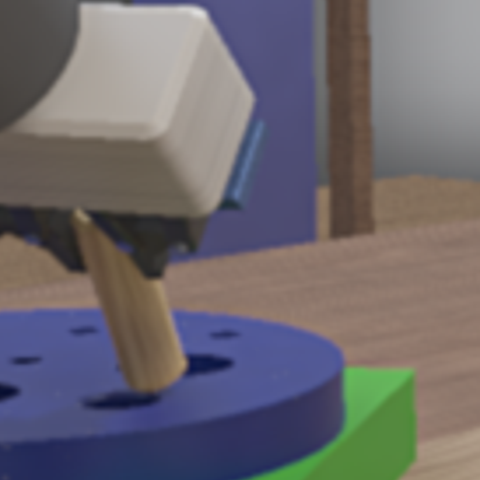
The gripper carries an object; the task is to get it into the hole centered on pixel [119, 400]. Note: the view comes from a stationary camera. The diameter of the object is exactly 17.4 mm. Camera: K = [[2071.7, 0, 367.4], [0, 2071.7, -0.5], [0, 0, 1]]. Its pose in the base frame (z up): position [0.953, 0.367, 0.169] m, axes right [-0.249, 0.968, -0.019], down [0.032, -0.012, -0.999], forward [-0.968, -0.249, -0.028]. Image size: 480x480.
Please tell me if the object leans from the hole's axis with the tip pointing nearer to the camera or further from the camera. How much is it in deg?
Further, 27 degrees
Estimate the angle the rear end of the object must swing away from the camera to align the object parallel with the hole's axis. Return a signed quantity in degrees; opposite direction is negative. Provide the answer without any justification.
+27
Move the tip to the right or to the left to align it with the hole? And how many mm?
Left, 10 mm
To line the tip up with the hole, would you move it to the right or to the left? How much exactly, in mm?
Left, 10 mm
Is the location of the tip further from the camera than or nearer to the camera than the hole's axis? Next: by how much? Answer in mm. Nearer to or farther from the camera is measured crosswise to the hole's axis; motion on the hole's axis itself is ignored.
Hard to tell from this view: somewhere between 8 mm further and 27 mm further. A closer look or another angle would help.
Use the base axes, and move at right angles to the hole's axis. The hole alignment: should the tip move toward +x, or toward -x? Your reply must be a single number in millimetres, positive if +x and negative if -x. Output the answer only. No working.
+16
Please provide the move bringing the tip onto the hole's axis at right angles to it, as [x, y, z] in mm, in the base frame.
[16.2, -4.5, 0.0]
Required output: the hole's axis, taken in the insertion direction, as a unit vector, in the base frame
[0.00, 0.00, -1.00]
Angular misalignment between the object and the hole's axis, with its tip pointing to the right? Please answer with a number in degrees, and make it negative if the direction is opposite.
+13
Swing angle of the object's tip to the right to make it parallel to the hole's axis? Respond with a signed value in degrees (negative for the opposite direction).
-13
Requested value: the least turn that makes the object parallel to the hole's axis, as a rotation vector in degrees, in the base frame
[-3, -30, 0]
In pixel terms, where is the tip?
(155, 375)
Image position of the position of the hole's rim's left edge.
(81, 401)
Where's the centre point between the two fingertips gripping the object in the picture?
(121, 260)
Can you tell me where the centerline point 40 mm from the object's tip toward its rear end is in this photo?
(119, 261)
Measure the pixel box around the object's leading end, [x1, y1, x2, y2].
[132, 359, 179, 391]
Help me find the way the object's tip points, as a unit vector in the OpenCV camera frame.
[0.19, 0.85, 0.49]
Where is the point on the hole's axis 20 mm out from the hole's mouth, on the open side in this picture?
(117, 326)
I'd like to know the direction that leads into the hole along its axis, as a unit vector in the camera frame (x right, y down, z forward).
[0.02, 1.00, 0.03]
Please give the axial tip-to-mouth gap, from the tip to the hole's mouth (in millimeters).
4 mm
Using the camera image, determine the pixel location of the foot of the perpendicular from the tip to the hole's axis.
(118, 387)
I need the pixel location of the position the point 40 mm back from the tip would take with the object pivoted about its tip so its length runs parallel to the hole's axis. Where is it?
(152, 230)
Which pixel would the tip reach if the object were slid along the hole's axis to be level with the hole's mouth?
(156, 388)
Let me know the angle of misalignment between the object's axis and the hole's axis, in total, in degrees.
30 degrees
